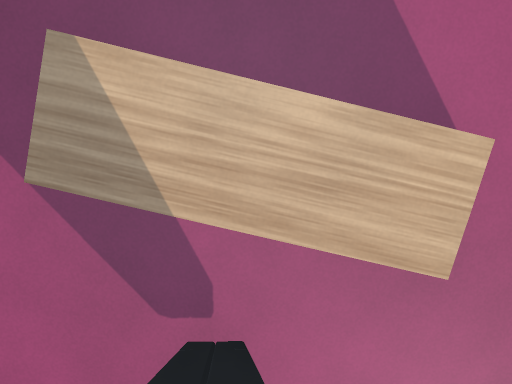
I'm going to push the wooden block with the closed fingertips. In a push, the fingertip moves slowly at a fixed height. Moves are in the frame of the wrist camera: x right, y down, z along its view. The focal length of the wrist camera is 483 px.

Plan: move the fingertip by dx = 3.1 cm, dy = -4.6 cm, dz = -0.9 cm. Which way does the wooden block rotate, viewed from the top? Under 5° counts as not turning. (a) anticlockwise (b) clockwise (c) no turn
a
